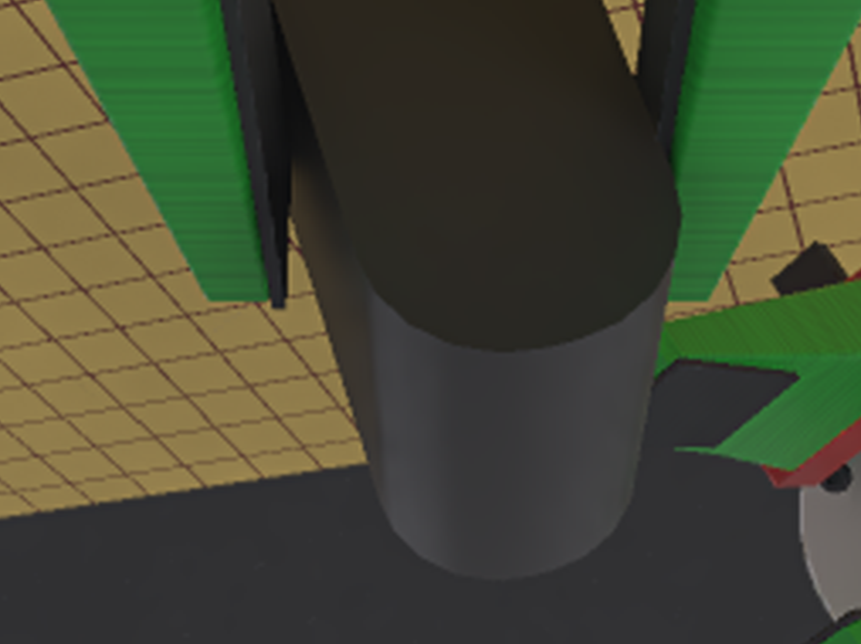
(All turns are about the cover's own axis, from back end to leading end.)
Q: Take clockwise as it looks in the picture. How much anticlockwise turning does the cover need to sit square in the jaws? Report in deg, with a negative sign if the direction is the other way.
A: -16.5
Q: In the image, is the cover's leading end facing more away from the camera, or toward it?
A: Away
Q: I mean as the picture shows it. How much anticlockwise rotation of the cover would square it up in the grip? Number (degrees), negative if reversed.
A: -16.5
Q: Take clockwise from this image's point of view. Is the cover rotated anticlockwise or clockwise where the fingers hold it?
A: Anticlockwise
